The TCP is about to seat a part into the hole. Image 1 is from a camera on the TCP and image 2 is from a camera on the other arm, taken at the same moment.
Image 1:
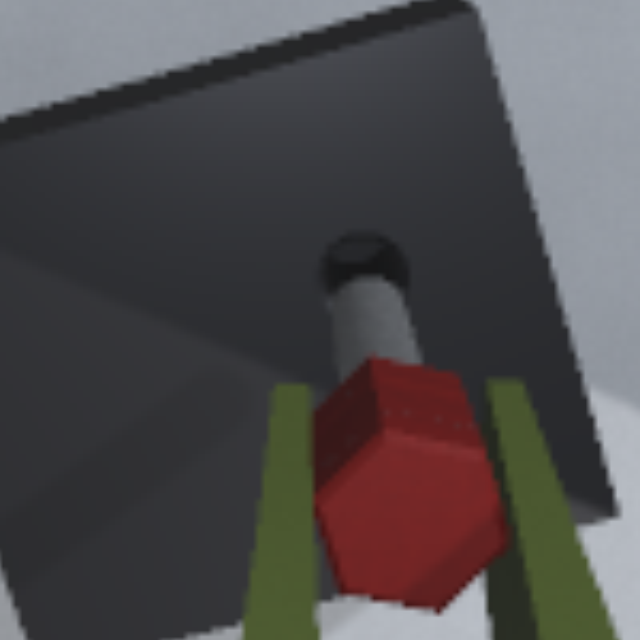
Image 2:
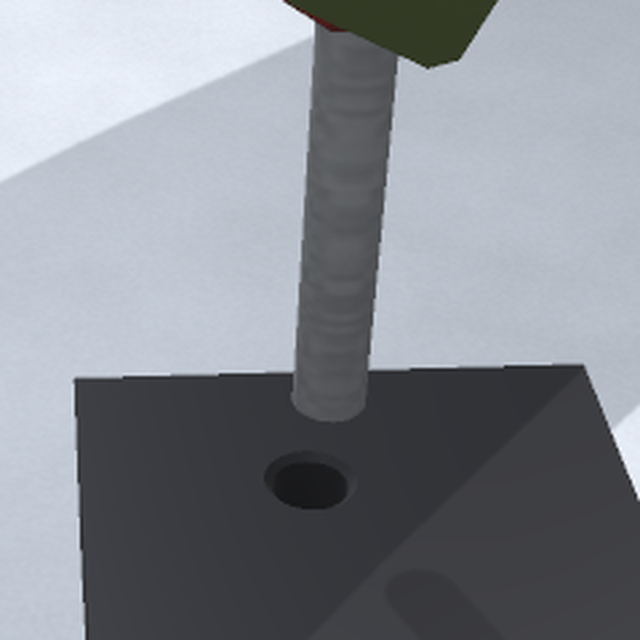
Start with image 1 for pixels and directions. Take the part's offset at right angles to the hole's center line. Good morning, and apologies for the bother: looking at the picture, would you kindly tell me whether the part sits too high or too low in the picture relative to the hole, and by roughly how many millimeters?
Too low, by 1.0 mm
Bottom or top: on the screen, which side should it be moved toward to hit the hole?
top
